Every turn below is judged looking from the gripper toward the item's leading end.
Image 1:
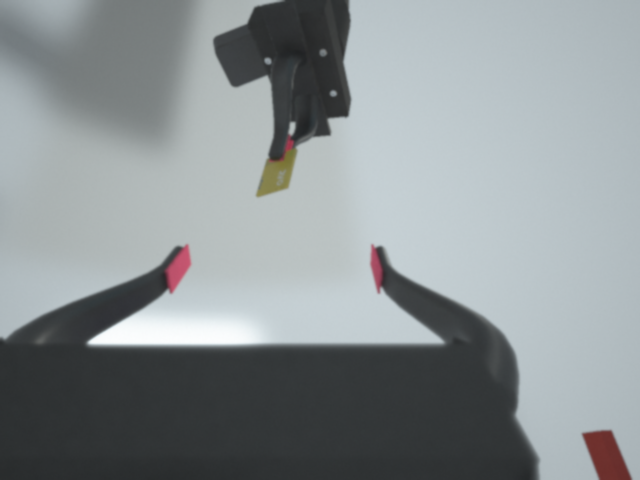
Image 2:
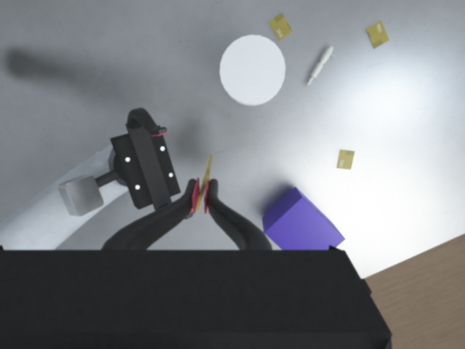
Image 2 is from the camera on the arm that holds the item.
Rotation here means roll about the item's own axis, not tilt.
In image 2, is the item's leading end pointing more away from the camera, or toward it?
away
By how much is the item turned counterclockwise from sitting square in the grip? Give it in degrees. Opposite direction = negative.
-17
